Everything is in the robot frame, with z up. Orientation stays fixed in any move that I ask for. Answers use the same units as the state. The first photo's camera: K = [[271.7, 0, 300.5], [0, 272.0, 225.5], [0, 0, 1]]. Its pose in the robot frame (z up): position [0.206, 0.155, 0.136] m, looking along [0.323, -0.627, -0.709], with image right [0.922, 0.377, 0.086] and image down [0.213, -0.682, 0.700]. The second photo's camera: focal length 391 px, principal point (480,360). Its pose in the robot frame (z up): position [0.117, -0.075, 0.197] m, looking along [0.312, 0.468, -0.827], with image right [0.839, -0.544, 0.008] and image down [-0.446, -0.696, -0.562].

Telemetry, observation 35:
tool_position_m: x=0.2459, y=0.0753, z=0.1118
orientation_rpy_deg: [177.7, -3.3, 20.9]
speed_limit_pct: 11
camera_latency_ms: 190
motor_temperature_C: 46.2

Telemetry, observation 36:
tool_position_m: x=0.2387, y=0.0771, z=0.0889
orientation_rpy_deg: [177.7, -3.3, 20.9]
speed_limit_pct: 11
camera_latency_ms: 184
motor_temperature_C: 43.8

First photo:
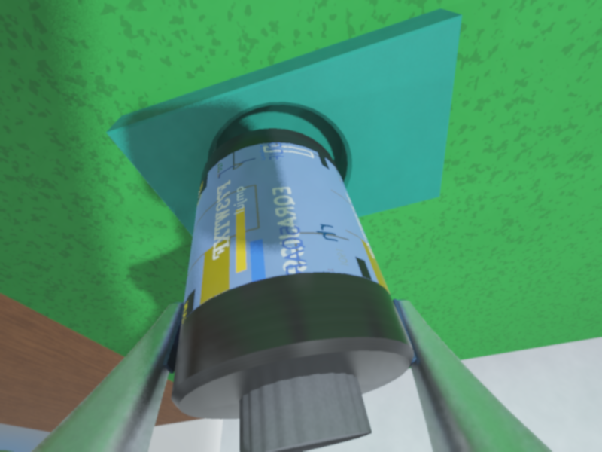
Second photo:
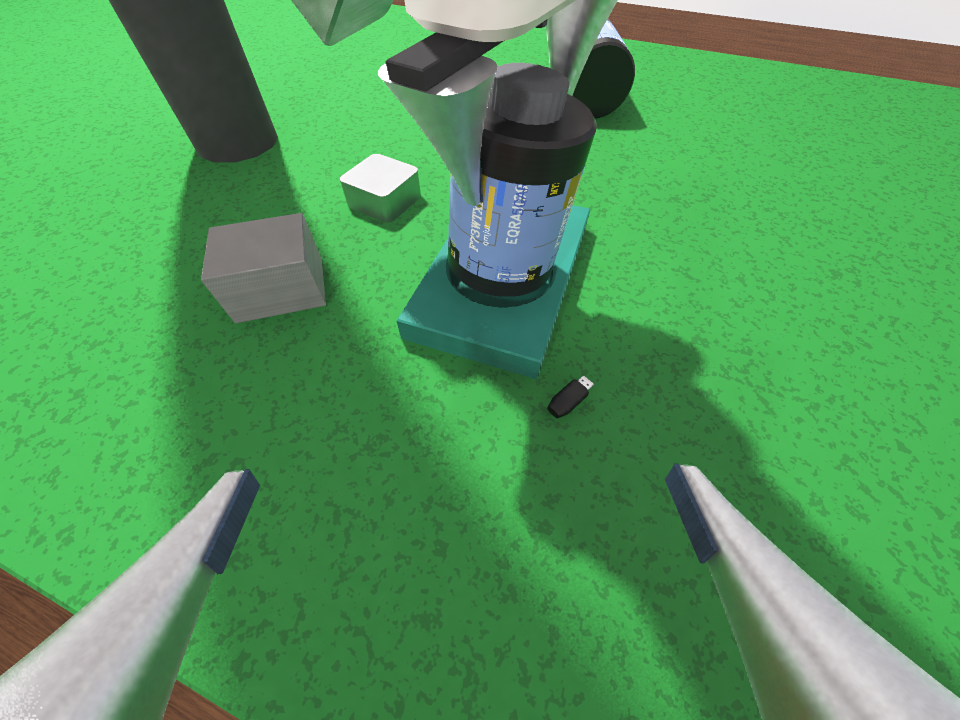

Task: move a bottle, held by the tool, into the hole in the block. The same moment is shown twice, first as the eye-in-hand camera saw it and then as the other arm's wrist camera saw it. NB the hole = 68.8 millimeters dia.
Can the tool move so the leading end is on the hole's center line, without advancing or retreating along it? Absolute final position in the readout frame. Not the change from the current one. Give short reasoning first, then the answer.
Now at x=0.2387, y=0.0771, z=0.0889
Move by x=0.0041, y=0.0038, z=0.0000
x: 0.2387 + 0.0041 = 0.2428
y: 0.0771 + 0.0038 = 0.0809
z: 0.0889 + 0.0000 = 0.0889
Final answer: x=0.2428, y=0.0809, z=0.0889
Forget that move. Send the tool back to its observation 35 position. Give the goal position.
x=0.2459, y=0.0753, z=0.1118
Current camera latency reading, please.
184 ms
